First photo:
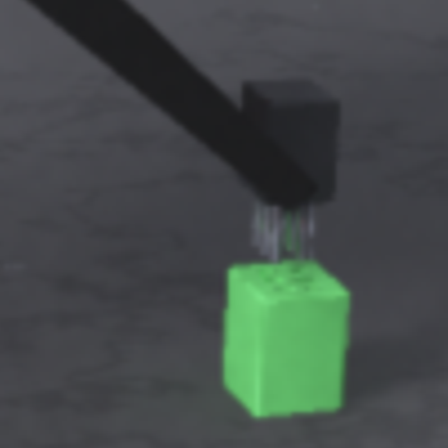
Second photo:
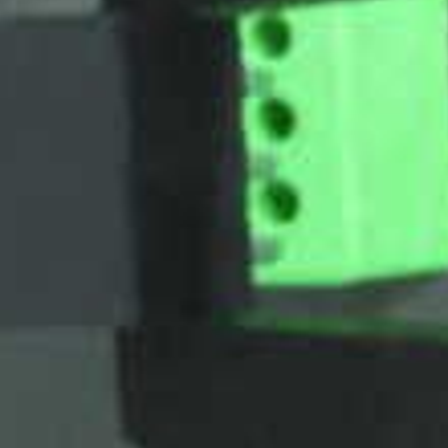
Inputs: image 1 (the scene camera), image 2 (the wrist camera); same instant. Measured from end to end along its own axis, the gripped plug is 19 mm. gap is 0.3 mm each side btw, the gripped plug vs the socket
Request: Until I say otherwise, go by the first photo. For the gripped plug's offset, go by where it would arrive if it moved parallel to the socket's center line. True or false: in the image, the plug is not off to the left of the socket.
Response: False
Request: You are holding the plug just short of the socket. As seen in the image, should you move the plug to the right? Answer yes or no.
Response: Yes
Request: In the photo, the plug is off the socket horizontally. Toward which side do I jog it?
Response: The right side
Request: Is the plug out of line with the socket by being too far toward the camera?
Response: No
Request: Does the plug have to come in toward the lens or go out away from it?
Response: in
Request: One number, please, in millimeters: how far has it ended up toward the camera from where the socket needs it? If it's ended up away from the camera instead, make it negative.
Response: -1.6 mm
